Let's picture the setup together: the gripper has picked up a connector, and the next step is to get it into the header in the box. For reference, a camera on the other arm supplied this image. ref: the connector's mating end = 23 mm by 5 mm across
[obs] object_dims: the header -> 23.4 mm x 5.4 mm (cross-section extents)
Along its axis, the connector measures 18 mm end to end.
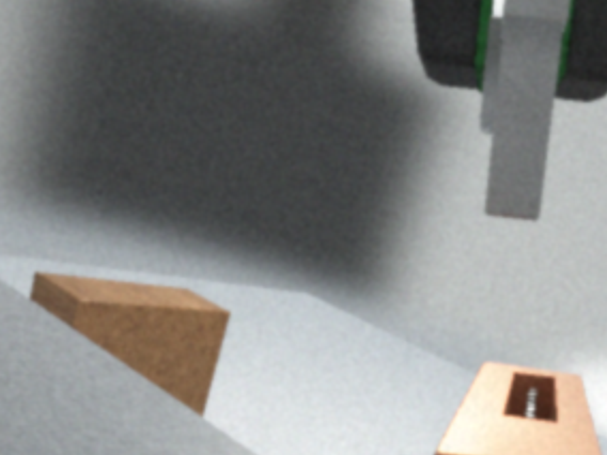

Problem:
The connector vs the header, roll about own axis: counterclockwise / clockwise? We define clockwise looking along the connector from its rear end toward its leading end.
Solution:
Counterclockwise
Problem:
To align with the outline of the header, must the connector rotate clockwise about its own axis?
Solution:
Yes
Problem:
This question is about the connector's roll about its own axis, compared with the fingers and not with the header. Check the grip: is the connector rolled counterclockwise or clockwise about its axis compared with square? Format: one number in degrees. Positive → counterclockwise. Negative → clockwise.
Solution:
0
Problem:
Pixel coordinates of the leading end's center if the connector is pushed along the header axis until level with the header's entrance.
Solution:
[488, 388]
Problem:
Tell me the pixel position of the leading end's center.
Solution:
[508, 216]
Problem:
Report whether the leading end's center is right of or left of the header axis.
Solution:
Left
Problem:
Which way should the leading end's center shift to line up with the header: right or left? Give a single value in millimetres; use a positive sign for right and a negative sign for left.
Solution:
+5
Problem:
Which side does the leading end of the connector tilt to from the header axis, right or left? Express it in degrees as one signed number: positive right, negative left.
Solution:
0
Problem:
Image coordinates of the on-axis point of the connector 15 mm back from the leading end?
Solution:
[525, 65]
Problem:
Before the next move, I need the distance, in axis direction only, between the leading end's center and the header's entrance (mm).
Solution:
19 mm
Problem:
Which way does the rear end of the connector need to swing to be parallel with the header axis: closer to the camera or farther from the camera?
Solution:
Farther
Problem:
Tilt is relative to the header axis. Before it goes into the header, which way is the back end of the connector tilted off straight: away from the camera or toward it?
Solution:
The back end is tilted 3° toward the camera.
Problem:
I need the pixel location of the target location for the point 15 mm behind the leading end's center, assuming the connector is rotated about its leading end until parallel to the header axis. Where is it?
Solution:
[525, 67]
